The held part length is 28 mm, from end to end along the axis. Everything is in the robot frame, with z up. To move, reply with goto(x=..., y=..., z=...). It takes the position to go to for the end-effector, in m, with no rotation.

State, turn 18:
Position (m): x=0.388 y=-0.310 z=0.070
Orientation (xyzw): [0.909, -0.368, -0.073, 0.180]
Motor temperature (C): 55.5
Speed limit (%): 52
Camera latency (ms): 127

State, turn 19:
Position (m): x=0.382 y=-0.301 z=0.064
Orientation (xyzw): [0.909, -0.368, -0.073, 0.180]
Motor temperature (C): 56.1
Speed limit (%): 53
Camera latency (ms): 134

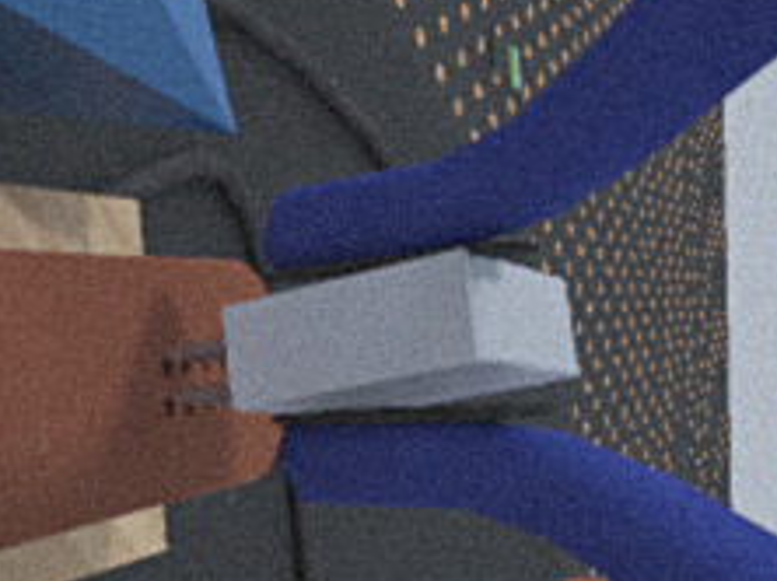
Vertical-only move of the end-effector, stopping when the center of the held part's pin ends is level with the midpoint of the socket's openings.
goto(x=0.382, y=-0.301, z=0.061)
